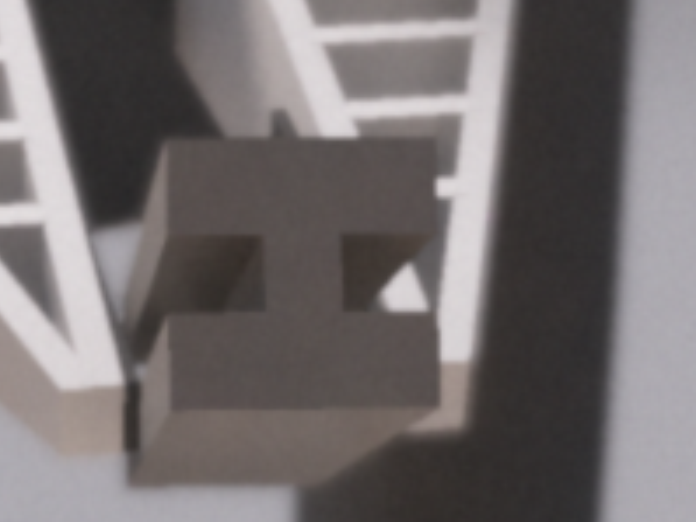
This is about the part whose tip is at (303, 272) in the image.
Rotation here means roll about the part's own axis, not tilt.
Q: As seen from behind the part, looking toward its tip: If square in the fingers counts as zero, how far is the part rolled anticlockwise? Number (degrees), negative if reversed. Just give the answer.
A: 4.1
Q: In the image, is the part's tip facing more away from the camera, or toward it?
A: toward
